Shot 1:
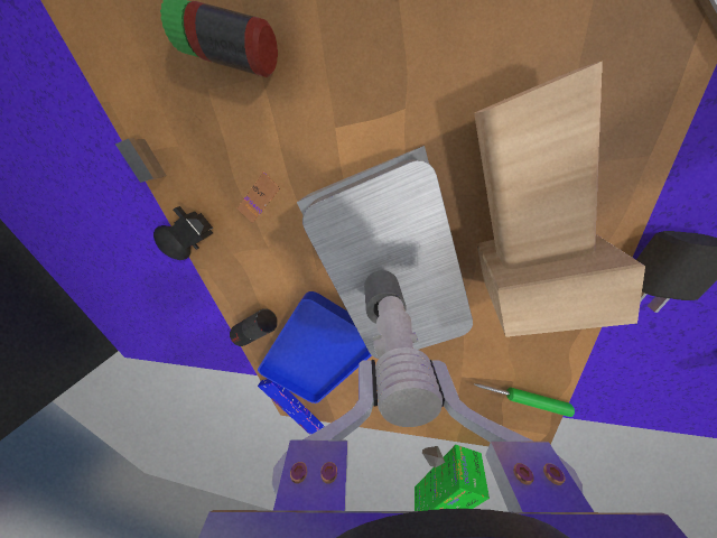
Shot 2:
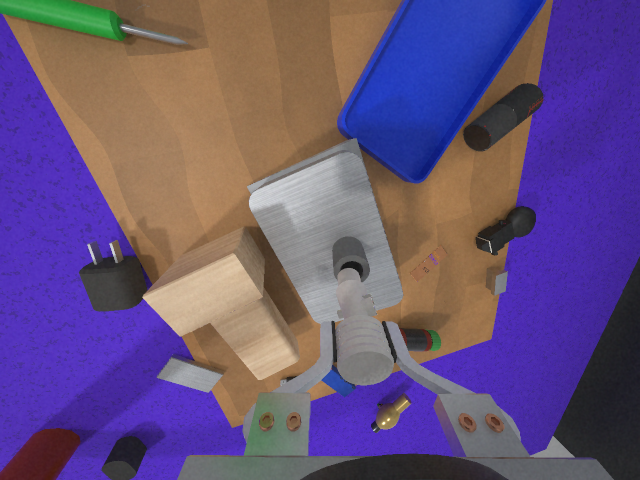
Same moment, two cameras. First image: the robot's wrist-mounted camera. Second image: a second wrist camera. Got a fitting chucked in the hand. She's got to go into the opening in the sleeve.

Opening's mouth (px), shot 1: (386, 309)
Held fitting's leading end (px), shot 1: (390, 306)
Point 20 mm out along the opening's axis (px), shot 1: (390, 333)
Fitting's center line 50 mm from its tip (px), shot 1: (405, 382)
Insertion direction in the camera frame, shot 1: [-0.01, -0.44, 0.90]
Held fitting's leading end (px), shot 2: (348, 276)
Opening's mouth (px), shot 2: (351, 271)
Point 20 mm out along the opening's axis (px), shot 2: (355, 291)
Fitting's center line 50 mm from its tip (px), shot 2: (361, 345)
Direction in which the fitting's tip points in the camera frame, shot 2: [0.00, -0.44, 0.90]
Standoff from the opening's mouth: 1.1 mm
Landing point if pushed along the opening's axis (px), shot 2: (348, 275)
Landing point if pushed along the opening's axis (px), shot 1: (390, 305)

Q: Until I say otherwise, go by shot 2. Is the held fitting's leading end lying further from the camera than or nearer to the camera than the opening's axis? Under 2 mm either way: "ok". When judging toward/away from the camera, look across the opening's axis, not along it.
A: Further

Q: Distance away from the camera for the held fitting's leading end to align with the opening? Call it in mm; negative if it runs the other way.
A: -2.9

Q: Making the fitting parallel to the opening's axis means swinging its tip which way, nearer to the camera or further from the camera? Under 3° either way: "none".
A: none

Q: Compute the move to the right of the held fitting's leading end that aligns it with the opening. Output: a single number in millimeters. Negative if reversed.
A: 2.8

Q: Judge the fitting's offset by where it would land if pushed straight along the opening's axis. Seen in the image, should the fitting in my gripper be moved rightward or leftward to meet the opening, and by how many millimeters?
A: Rightward, 2.8 mm

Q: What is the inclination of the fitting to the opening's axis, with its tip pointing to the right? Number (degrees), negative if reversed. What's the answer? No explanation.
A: -1

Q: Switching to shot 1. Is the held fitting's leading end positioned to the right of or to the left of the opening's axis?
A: Right
